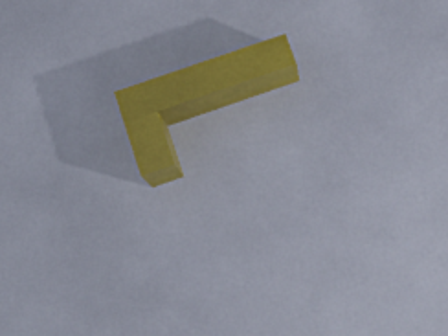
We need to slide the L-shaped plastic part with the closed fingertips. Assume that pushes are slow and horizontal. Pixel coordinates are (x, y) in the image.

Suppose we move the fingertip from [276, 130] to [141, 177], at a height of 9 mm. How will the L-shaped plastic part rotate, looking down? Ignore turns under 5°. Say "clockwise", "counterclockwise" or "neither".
clockwise
